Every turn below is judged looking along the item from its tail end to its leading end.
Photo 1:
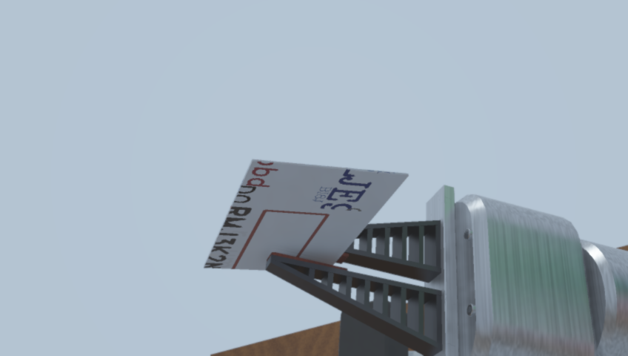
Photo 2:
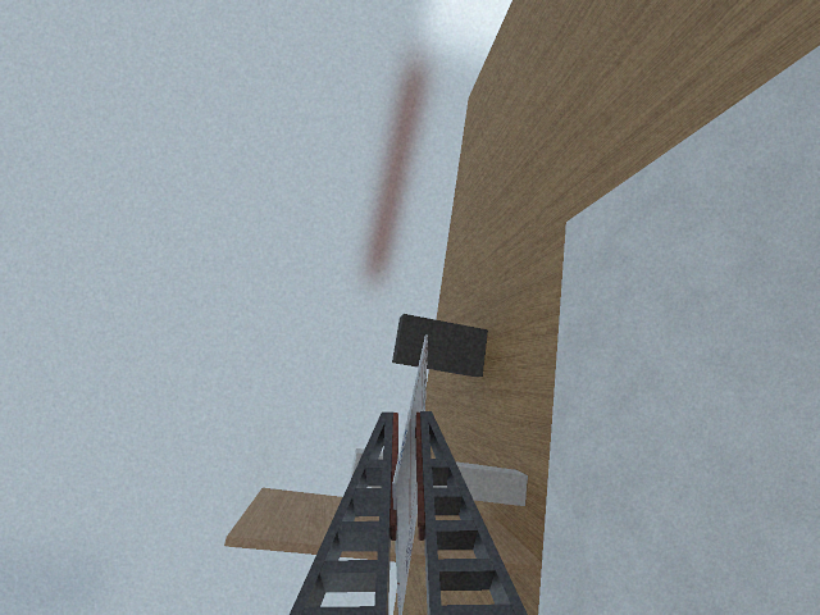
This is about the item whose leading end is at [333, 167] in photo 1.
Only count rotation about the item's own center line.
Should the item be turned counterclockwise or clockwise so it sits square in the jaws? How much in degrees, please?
Counterclockwise, 10.5°
